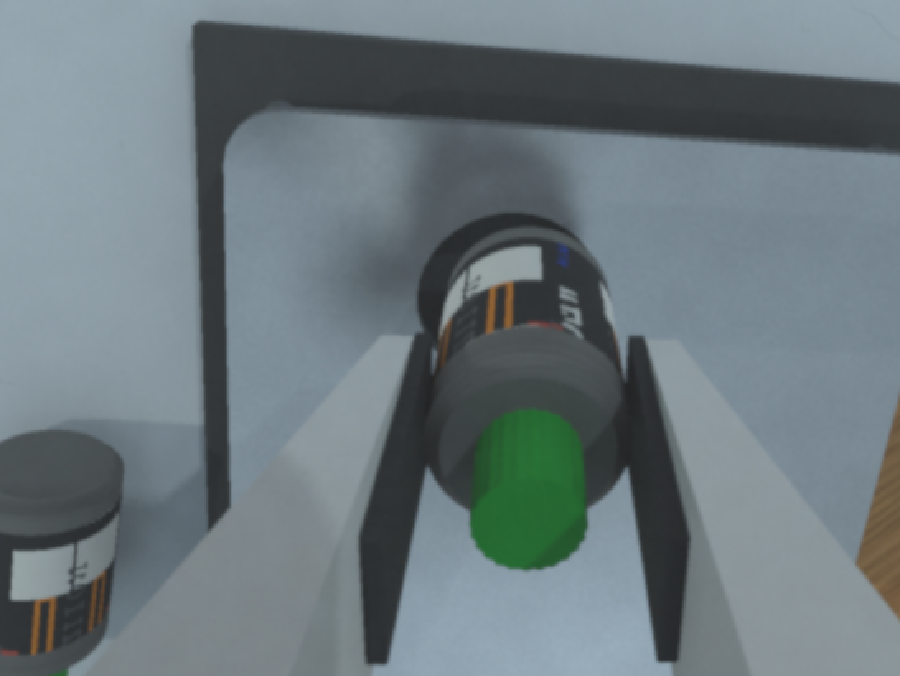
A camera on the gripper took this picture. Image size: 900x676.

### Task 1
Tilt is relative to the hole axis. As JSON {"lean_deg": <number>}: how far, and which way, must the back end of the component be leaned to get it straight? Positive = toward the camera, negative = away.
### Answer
{"lean_deg": 2}
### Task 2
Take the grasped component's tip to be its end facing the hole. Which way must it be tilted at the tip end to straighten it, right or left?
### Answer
left
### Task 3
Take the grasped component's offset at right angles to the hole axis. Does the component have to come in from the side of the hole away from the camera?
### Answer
No
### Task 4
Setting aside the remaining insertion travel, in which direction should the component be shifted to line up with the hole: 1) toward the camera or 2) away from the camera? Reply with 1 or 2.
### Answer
2
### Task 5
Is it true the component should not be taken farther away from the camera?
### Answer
No
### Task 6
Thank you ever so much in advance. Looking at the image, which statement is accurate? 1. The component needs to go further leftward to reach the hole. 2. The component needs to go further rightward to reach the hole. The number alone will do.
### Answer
1
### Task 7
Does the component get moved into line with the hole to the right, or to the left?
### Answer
left
